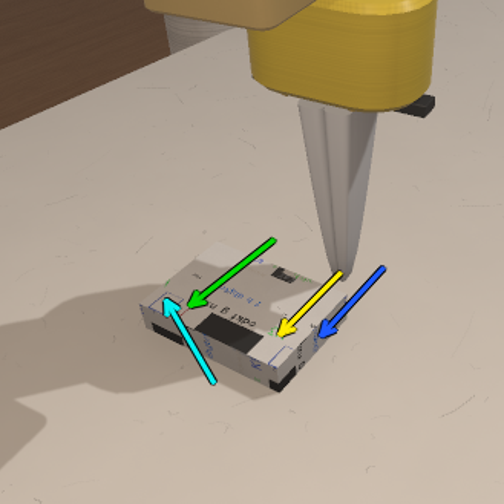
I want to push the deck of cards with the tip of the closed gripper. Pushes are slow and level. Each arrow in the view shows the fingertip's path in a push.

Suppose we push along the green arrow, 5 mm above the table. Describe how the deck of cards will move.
It slides, and turns counterclockwise by about 40° (seen from above).
